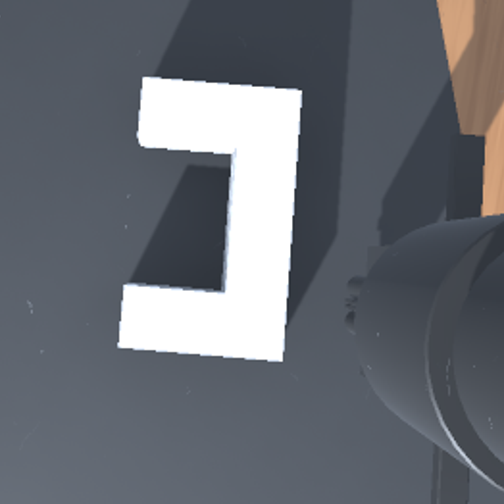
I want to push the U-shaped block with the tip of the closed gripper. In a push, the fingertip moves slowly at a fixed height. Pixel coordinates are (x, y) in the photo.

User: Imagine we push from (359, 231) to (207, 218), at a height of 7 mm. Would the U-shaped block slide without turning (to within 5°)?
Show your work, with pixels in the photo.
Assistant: In the photo, it goes mostly left.
The center of mass is at (225, 219).
The push's line passes through the center of mass.
Pushing left, through the center of mass, slides it with almost no turn.
Answer: Yes
